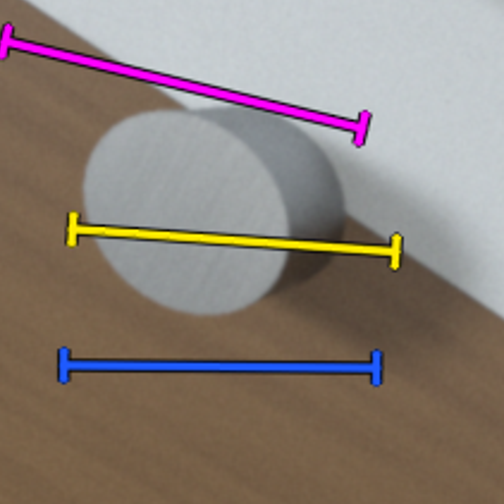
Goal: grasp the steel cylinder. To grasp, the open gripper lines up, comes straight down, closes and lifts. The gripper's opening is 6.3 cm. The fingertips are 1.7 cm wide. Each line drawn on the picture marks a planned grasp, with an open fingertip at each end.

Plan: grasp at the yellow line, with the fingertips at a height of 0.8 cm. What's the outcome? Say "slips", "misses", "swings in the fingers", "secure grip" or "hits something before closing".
secure grip
